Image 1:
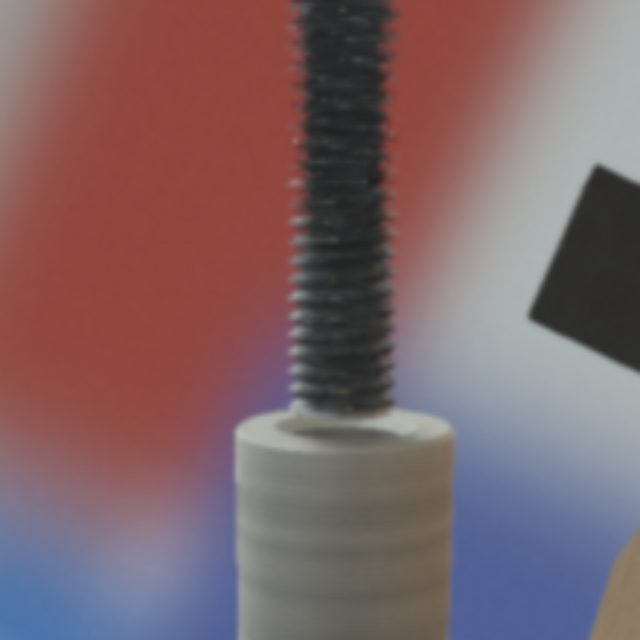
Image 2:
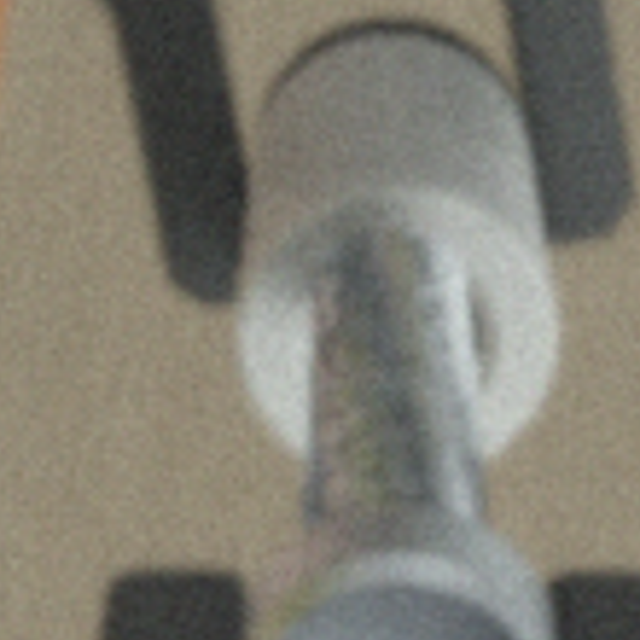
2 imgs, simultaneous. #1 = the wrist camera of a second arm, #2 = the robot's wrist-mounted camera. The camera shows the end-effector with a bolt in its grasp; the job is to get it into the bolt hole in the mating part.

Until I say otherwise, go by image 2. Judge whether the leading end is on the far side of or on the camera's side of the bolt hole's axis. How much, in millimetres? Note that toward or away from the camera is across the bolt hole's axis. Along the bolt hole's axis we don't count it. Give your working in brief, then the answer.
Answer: Image 2: leading end at [389, 292], bolt hole at [396, 341]
Image 1: leading end at [342, 411], bolt hole at [345, 425]
Let g be the gap along the axis, d the offset away from image 2's camera, and s the offset to the right in image 2
s ≈ -0.3 mm
In image 2 it looks -2.5 mm out along the axis: 0.38 g + 0.93 d = -2.5
In image 1 it looks 1.1 mm out along the axis: 0.98 g + 0.18 d + 0.03 s = 1.1
Solving: g = 1.8 mm, d = -3.4 mm
So: Camera's side, 3.4 mm
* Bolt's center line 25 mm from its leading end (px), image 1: [344, 44]
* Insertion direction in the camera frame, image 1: [0.00, 0.95, 0.32]
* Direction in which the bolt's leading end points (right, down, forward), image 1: [0.00, 0.95, 0.32]
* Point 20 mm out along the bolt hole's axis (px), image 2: [400, 504]
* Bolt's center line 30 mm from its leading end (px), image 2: [395, 549]
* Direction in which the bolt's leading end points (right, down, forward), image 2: [0.02, -0.43, 0.90]
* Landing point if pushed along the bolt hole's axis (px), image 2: [388, 280]
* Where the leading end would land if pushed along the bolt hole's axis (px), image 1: [342, 434]
